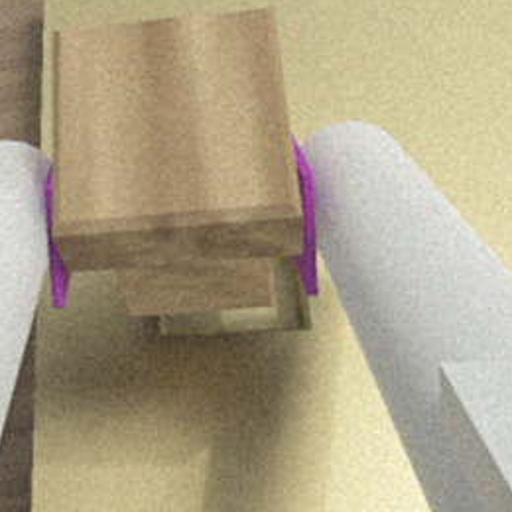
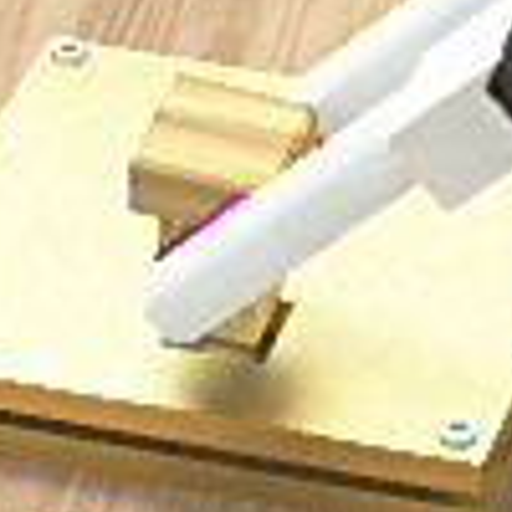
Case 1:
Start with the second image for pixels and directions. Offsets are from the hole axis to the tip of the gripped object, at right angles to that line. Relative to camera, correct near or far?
Far
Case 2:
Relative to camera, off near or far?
Near
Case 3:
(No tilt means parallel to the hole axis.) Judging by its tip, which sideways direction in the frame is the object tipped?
Left
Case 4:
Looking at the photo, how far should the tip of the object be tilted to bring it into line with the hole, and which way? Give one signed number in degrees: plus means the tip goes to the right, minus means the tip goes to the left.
3°
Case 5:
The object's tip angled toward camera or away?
away
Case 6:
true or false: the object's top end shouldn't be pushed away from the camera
false
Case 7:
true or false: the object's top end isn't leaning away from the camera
true
